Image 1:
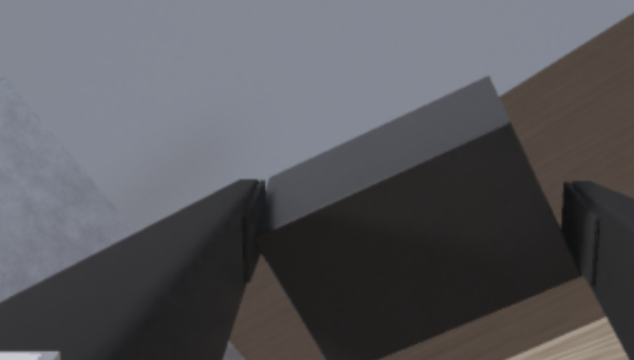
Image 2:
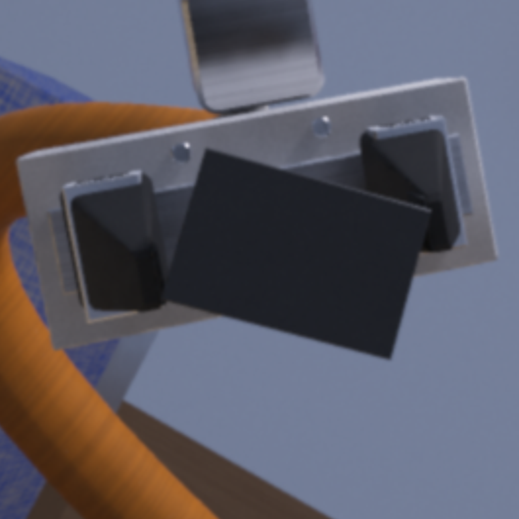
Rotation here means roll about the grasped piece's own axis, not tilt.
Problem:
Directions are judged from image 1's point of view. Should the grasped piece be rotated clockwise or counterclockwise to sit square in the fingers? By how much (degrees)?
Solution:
clockwise, 27°

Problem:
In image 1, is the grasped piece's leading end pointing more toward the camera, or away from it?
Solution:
away
